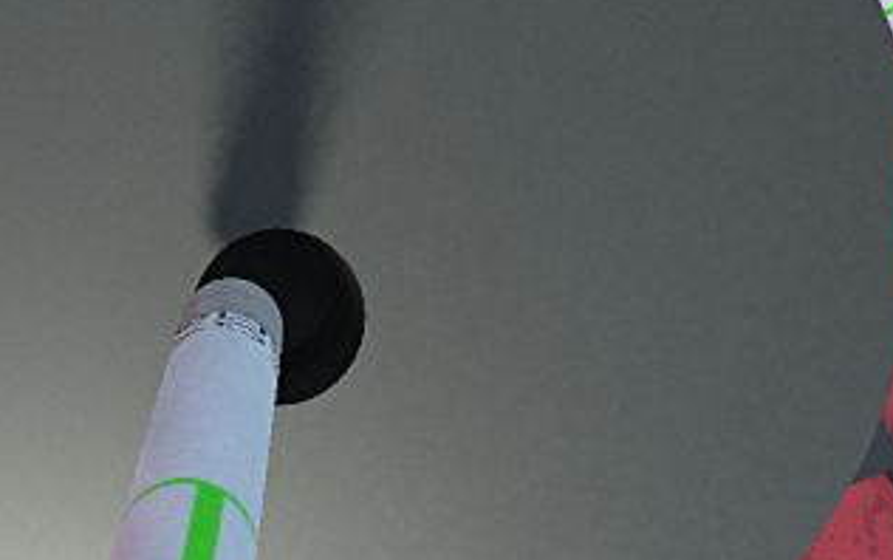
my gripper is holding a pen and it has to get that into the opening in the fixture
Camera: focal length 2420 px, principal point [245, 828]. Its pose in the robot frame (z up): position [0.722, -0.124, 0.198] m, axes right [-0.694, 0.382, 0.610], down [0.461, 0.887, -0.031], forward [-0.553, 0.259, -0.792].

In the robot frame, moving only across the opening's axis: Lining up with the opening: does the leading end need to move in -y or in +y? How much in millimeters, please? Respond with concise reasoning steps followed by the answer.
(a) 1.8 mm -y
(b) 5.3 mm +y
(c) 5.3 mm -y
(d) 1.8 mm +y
Move right ≈ 3.7 mm, along [-0.71, 0.38, 0.59]
Move down in the image ≈ 0.4 mm, along [0.29, 0.92, -0.25]
y: 3.7 × 0.38 + 0.4 × 0.92 = 1.8 mm
=> d
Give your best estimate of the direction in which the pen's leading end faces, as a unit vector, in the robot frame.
[-0.72, -0.12, -0.68]
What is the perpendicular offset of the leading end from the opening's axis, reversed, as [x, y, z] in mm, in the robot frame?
[-2.5, 1.8, 2.1]
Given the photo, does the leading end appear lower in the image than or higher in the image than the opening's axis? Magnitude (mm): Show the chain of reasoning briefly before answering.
Leading end at [232, 326], opening at [278, 317]
Gap along the axis ≈ 15.2 mm
Pushed straight in, it lands at [229, 311]
Its miss has a component of 6.0 px up in the image
Scale that way ≈ 13.69 px/mm
Offset = 6.0 / 13.69 = 0.4 mm
=> Higher, 0.4 mm
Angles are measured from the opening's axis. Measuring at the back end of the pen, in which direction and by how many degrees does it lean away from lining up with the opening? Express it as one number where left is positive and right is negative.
+4°
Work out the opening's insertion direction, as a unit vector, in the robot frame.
[-0.64, 0.00, -0.77]
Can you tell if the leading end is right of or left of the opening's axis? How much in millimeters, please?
Left, 3.7 mm
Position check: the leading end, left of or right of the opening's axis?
Left
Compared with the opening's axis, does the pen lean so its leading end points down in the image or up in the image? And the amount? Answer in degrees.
Up, 9°
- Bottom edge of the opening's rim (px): [278, 405]
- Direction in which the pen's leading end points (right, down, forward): [0.04, -0.41, 0.91]
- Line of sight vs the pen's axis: 13°
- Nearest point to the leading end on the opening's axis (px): [285, 333]
